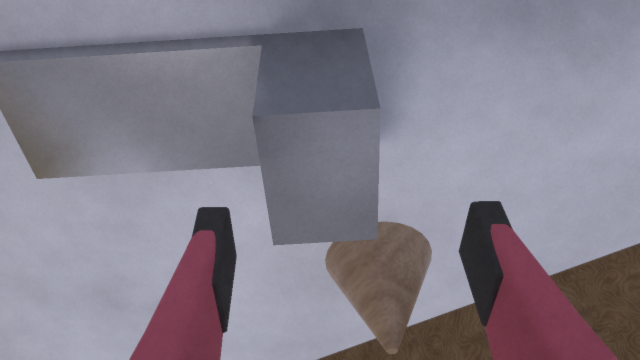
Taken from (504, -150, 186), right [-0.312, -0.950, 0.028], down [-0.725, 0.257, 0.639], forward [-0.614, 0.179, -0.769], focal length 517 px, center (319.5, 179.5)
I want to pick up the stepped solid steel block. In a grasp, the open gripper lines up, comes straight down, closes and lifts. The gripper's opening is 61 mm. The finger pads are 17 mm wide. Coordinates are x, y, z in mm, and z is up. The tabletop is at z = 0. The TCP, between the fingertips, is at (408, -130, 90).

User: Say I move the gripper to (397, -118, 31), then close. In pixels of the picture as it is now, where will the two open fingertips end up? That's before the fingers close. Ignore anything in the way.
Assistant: (234, 146) and (399, 143)

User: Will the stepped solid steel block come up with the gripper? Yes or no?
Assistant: Yes
